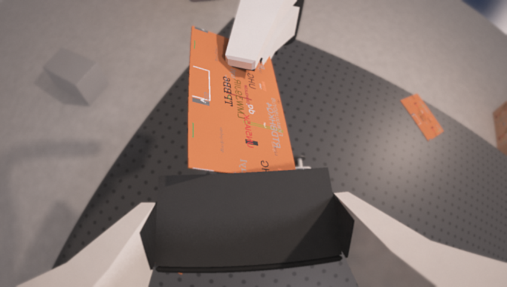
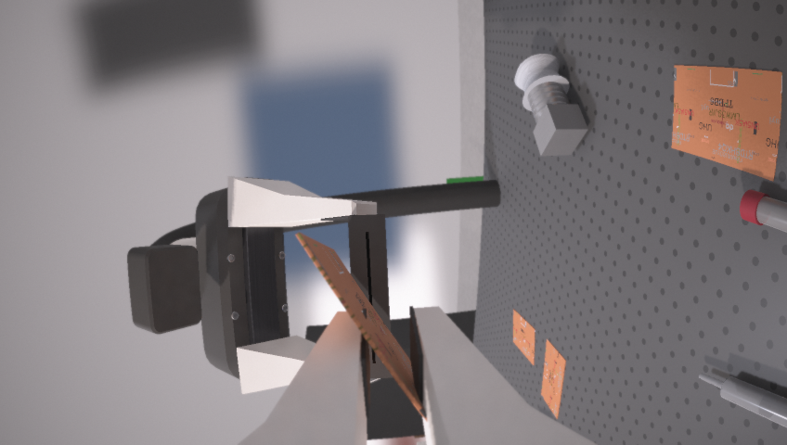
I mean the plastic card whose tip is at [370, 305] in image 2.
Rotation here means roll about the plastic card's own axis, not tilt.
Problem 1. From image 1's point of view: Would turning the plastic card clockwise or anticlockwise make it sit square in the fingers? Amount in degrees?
31° anticlockwise

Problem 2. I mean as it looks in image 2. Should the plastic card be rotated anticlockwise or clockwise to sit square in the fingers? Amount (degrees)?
31° clockwise

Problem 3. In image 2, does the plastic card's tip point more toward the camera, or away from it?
away
